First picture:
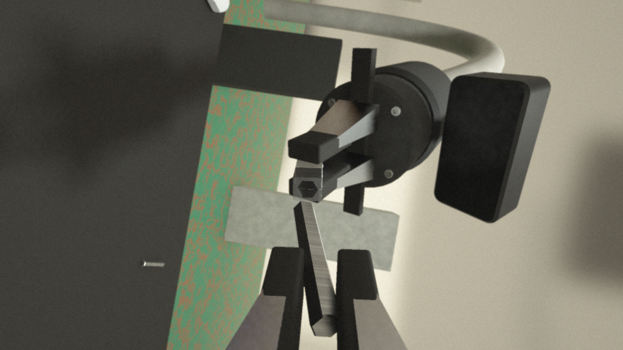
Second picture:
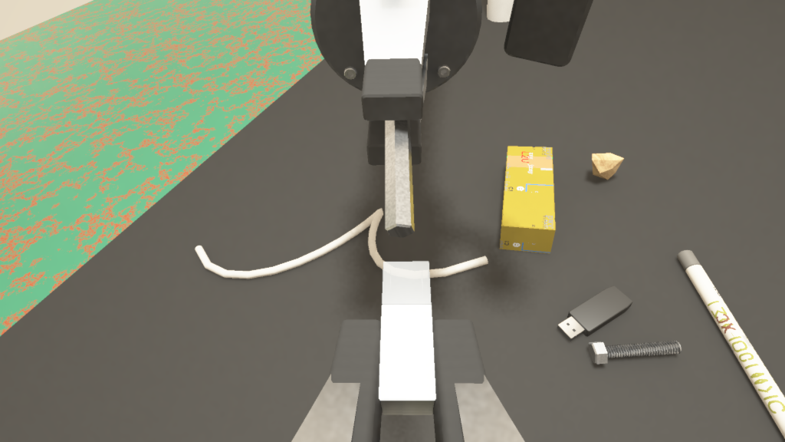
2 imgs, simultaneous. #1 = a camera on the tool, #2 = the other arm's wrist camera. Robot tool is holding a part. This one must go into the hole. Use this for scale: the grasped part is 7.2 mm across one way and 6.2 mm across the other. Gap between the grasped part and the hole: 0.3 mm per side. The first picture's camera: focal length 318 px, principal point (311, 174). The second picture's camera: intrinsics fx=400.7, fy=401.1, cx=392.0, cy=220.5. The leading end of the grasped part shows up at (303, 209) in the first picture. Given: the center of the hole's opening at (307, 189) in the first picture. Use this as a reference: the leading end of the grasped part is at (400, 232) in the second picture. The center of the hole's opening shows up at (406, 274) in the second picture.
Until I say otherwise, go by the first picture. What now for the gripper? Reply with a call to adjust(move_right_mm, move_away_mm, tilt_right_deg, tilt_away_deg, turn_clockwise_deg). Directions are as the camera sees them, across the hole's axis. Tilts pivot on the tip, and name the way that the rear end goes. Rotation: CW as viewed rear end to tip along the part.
adjust(0.4, -1.4, -10, 0, -13)
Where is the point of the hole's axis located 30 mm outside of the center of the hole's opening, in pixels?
(301, 237)
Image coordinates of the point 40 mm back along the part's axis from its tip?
(322, 303)
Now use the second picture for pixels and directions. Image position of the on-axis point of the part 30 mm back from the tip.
(398, 133)
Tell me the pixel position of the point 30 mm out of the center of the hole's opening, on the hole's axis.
(405, 175)
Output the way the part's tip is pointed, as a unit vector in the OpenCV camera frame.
[0.01, 0.88, -0.48]
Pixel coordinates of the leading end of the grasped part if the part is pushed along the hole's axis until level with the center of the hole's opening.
(399, 275)
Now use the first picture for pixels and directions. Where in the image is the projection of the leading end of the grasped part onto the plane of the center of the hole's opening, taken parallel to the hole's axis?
(305, 192)
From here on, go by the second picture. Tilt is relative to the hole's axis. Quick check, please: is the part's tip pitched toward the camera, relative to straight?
No
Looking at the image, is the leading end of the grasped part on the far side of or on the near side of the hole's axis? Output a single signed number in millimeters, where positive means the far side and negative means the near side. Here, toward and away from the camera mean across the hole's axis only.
1
